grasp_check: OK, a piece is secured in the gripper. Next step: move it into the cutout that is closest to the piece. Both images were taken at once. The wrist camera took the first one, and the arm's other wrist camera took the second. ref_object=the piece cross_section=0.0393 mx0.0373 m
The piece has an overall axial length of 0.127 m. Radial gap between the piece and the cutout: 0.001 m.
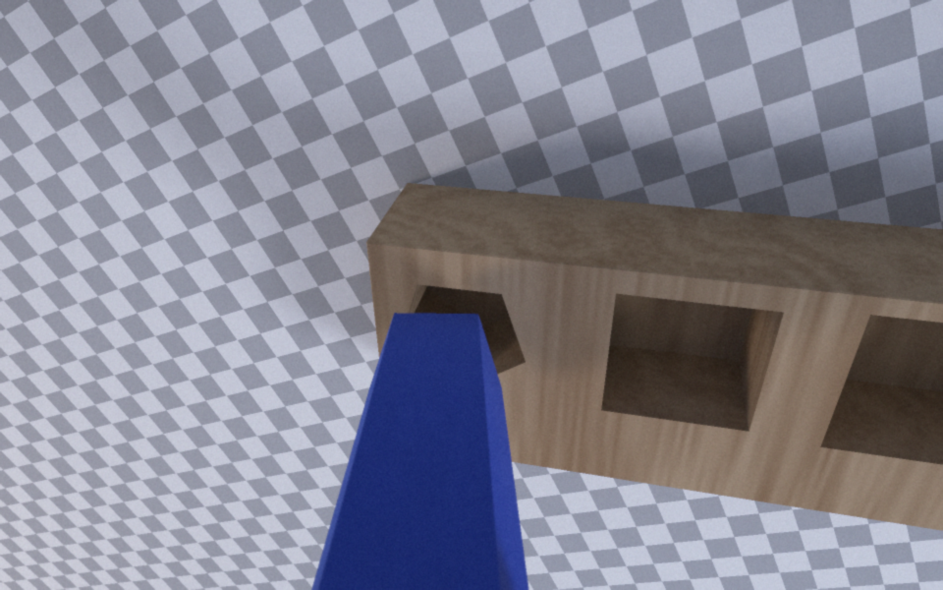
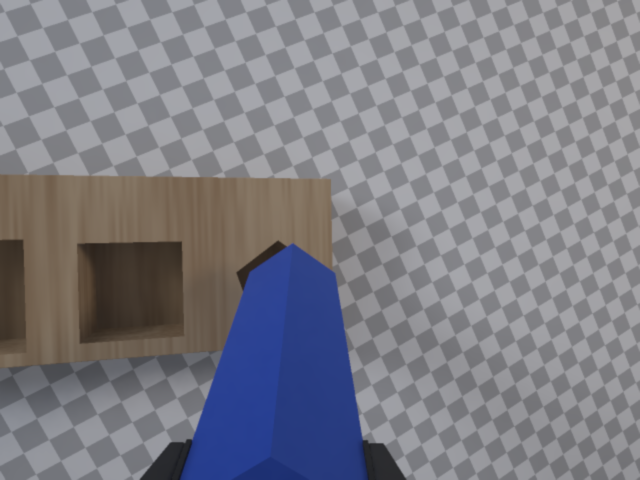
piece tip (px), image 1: (436, 366)
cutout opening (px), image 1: (460, 336)
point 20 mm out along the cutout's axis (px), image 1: (444, 378)
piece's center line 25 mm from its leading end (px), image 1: (433, 404)
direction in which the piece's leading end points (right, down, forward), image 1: [-0.02, -0.30, 0.95]
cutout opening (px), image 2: (279, 284)
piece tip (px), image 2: (292, 285)
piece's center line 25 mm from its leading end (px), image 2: (290, 309)
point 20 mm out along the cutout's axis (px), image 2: (286, 288)
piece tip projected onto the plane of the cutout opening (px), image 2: (286, 282)
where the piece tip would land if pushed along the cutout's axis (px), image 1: (448, 337)
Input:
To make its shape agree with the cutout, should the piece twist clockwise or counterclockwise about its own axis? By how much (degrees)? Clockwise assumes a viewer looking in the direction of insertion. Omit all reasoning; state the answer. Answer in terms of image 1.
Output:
0°
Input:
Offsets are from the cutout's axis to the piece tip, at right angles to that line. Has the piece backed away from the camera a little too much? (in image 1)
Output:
Yes
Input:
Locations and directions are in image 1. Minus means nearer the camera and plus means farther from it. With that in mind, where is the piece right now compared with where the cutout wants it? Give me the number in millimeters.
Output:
+1.9 mm
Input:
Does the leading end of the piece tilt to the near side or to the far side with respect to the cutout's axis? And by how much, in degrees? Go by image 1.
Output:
20° to the far side
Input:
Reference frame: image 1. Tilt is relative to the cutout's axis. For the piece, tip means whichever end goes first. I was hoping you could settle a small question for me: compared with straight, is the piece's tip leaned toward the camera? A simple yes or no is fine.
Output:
No
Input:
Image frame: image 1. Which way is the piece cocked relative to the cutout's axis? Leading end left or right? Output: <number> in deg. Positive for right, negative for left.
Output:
-7
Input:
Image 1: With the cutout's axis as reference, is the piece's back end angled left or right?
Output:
right
